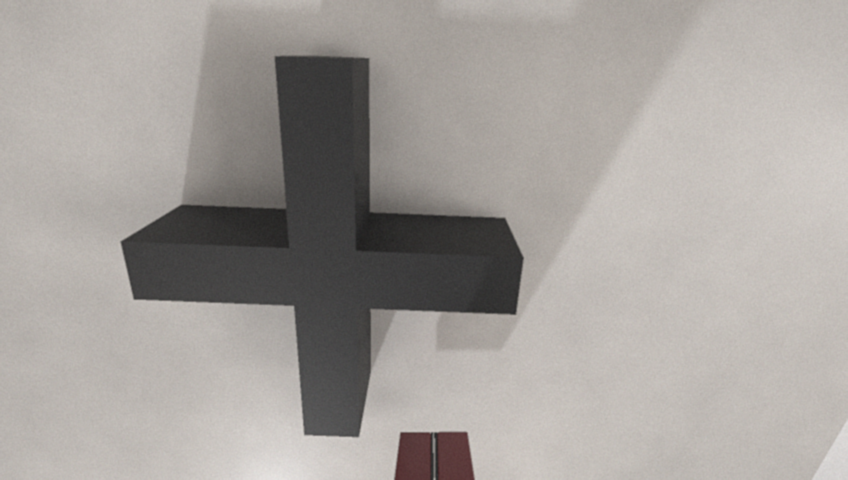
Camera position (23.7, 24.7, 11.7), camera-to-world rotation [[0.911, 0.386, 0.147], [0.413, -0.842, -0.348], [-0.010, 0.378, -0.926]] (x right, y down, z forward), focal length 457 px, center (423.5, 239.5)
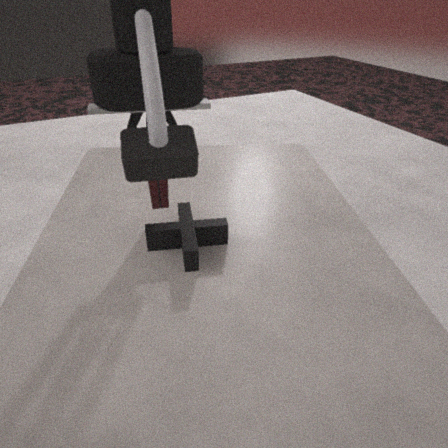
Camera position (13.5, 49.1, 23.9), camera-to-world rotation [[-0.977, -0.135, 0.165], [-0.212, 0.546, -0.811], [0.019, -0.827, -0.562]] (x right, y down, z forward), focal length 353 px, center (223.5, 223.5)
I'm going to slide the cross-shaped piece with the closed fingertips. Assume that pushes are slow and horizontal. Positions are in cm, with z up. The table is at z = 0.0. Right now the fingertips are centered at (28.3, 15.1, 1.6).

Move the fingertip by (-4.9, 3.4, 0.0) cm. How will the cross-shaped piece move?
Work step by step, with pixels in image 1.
The push goes from (433, 444) to (313, 290).
In image 1, it goes mostly up.
The center of mass is at (335, 255). Projected to the push's height, it's at (333, 259).
The push's line passes left of the center of mass.
Pushing up, left of the center of mass, turns it clockwise.
Answer: It slides, and turns clockwise by about 30° (seen from above).

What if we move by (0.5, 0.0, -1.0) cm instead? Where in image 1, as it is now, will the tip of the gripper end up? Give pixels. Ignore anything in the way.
(449, 426)
